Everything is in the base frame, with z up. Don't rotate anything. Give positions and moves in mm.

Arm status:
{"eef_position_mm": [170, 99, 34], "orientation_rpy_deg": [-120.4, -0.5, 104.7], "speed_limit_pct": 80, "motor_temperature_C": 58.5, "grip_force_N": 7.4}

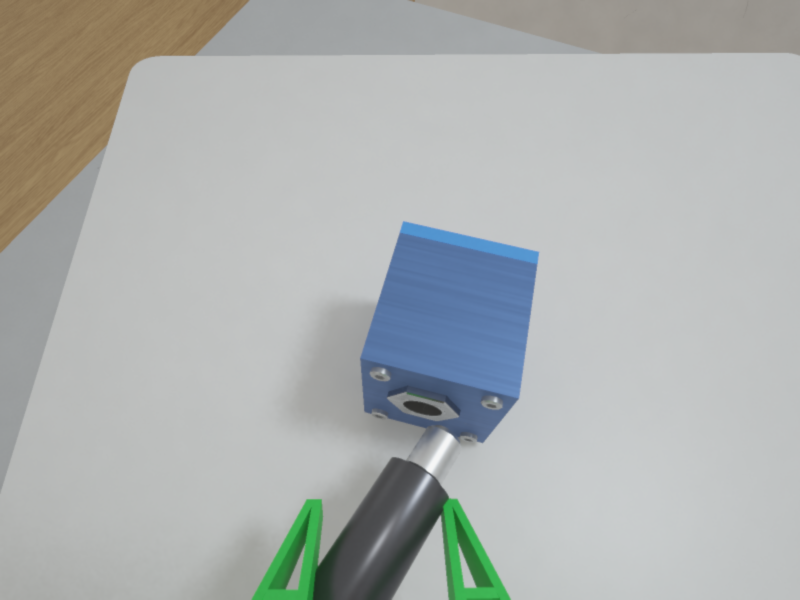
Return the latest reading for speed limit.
80%

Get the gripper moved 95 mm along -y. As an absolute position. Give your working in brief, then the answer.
Now at [170, 99, 34]
Move by [0, -95, 0]
x: 170 + 0 = 170
y: 99 - 95 = 4
z: 34 + 0 = 34
Answer: [170, 4, 34]
